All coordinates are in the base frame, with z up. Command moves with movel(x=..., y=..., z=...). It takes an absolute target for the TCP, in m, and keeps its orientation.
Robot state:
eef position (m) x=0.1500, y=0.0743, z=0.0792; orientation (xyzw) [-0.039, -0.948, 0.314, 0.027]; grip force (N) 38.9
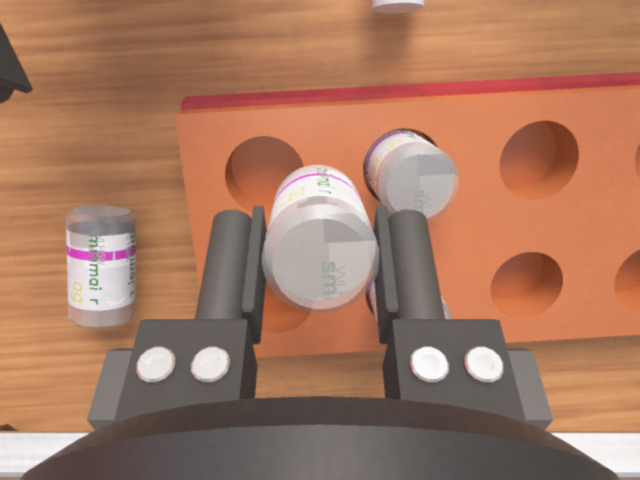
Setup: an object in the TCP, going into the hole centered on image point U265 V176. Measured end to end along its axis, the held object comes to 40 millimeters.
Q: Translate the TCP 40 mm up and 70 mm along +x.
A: movel(x=0.2200, y=0.0743, z=0.1192)
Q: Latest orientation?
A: [-0.039, -0.948, 0.314, 0.027]
